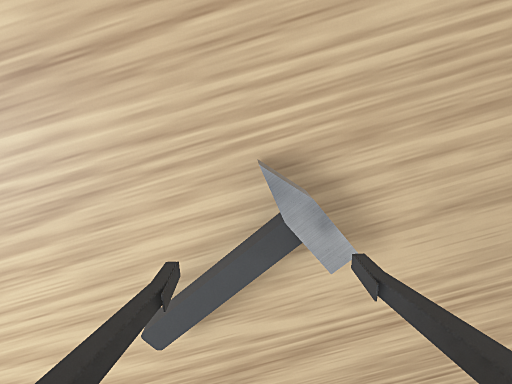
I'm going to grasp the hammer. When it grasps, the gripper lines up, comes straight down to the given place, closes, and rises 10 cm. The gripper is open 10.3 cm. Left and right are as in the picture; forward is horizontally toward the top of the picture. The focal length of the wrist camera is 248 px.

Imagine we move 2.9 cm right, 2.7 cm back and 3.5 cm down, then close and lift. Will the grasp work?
No.
